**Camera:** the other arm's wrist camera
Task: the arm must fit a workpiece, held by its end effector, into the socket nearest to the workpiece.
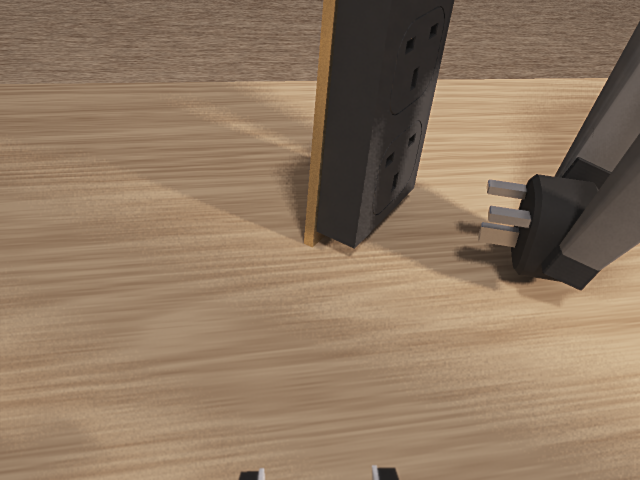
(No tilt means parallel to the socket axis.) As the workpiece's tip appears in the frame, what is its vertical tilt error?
Tip tilted down

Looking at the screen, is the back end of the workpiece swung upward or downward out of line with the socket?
upward

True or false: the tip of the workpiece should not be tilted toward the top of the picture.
False

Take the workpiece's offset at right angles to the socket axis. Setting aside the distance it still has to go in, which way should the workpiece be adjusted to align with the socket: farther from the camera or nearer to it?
Nearer

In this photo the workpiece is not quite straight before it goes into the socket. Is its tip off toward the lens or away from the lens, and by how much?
Toward the lens, 17°

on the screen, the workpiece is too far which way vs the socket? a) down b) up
a
